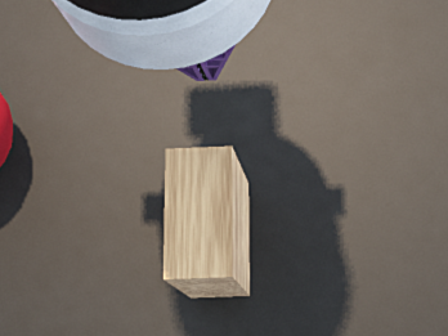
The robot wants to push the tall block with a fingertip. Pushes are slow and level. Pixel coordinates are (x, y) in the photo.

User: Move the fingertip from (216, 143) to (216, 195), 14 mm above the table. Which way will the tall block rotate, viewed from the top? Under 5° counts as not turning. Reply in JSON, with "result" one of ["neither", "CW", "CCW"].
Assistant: {"result": "neither"}
